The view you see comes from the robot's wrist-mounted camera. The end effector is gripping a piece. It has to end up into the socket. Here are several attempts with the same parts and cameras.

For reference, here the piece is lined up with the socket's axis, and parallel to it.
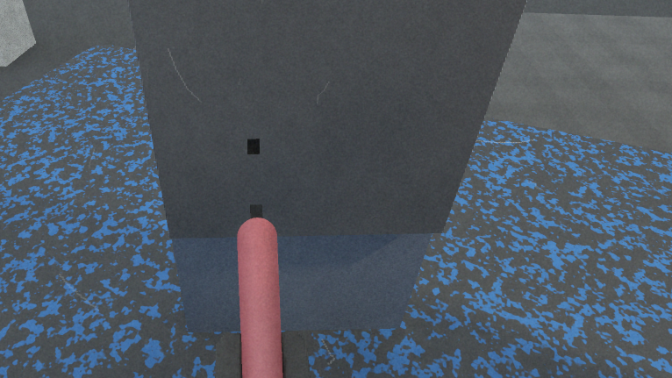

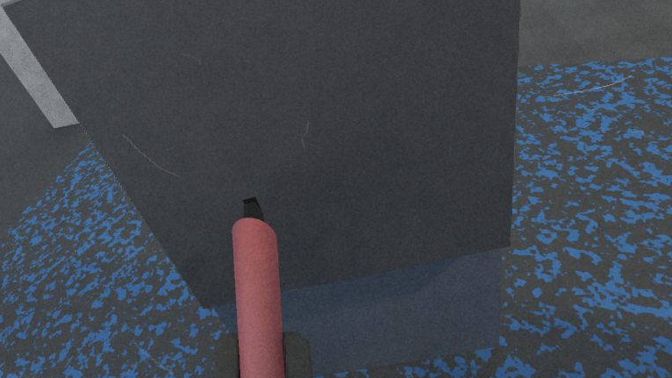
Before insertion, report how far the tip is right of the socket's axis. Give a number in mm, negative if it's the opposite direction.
+0.2

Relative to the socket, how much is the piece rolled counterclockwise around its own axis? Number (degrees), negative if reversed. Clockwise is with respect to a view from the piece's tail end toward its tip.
+10

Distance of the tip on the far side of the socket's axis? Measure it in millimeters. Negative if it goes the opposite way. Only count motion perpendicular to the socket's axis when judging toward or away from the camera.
-4.8

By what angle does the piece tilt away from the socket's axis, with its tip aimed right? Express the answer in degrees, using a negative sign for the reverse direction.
-1
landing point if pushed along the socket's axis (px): (252, 191)

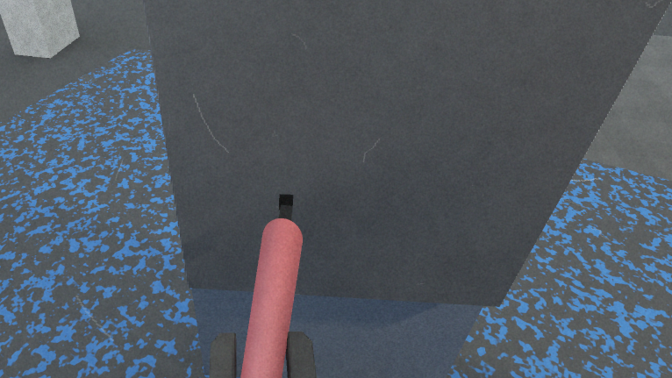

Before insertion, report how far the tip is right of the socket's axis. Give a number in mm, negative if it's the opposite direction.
+0.1

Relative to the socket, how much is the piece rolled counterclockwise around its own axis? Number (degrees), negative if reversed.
0

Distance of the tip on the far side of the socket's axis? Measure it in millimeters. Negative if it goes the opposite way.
-1.8

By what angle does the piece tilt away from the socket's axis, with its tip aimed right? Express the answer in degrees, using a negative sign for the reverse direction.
+6
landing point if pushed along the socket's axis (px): (286, 197)

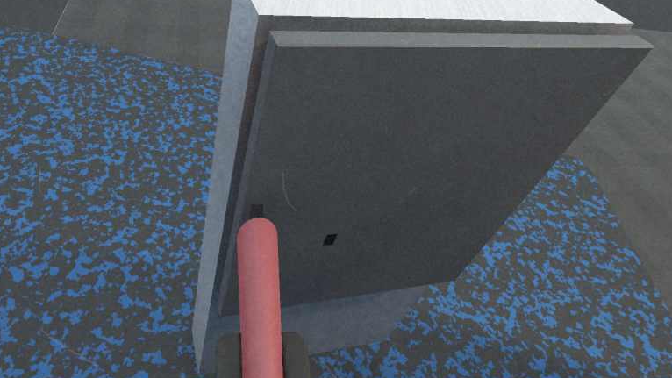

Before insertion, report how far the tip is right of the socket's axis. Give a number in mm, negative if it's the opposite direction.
-14.9

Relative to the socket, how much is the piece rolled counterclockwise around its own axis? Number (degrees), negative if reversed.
+2

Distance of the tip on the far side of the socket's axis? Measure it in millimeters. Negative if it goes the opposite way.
-28.5

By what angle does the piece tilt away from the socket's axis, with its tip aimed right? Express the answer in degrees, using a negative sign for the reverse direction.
+10
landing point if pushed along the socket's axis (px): (253, 201)

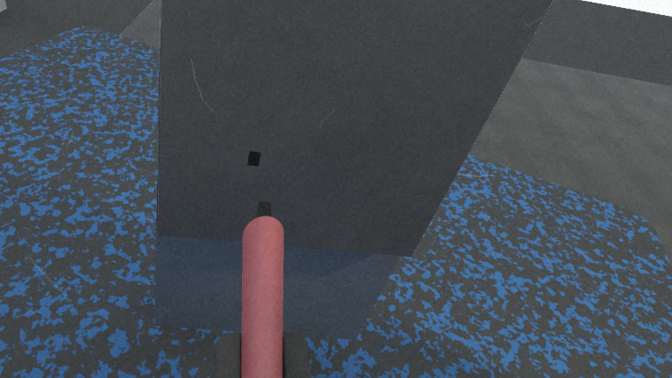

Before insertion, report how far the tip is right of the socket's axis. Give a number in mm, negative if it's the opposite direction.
+1.9

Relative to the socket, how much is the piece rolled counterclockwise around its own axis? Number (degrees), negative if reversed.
-1

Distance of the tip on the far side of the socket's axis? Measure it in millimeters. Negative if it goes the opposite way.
-8.2

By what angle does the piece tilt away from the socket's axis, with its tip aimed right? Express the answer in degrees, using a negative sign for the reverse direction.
+2
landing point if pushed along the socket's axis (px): (260, 135)
